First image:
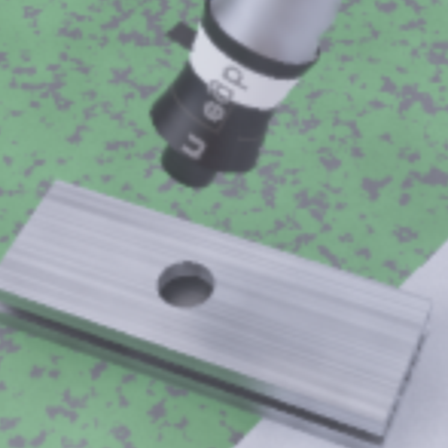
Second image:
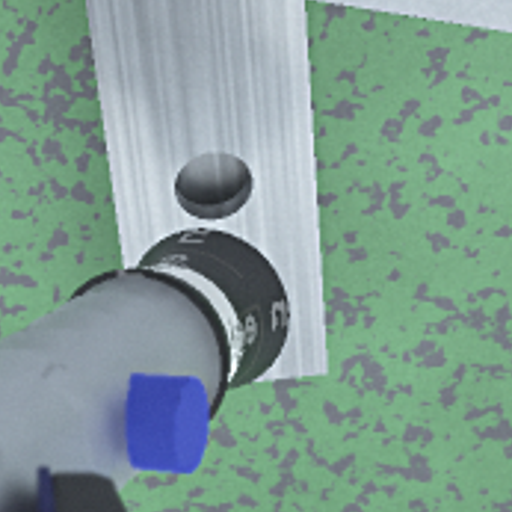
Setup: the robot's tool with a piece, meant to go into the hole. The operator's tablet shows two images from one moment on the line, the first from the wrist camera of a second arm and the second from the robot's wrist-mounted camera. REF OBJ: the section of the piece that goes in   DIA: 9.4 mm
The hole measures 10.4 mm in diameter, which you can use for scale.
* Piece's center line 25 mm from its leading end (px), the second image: [149, 351]
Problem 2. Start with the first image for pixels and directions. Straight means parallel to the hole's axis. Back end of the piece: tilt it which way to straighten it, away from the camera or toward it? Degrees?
Toward the camera, 12°
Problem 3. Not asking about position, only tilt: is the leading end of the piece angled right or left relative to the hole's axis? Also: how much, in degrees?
28° left
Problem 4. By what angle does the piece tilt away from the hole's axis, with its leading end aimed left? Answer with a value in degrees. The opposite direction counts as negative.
28
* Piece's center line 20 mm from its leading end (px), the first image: [239, 70]
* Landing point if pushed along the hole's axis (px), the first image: [193, 282]
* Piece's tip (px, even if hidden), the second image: [227, 295]
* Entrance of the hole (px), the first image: [185, 284]
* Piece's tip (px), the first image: [185, 170]
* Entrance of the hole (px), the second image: [213, 186]
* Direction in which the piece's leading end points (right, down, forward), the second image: [0.52, -0.25, 0.82]
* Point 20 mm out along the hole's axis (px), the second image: [228, 261]
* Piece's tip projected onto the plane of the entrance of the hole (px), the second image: [205, 180]
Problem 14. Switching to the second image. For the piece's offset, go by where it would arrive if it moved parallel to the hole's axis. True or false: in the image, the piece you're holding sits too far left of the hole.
True
